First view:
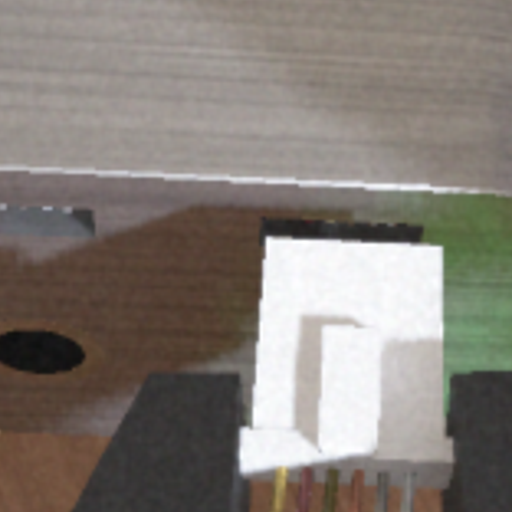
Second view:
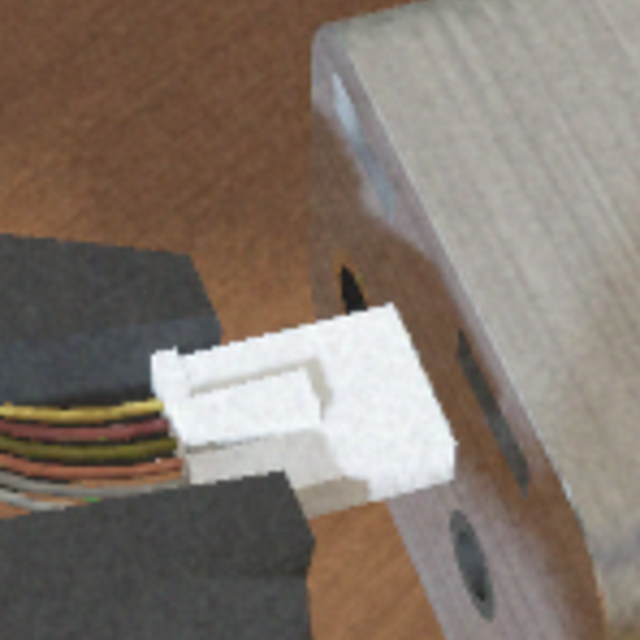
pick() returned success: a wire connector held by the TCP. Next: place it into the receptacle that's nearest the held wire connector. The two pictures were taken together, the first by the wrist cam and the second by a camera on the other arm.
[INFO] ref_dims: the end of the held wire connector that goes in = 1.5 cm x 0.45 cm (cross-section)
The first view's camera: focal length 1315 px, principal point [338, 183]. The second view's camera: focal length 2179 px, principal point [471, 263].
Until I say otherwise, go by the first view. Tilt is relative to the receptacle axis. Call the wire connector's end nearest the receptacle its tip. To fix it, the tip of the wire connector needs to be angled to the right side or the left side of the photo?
It needs to be angled to the left side.
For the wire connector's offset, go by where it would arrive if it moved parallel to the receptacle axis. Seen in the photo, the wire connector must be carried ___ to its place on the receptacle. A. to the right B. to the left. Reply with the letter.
B
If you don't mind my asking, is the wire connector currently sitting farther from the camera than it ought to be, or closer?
closer
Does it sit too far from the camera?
No.
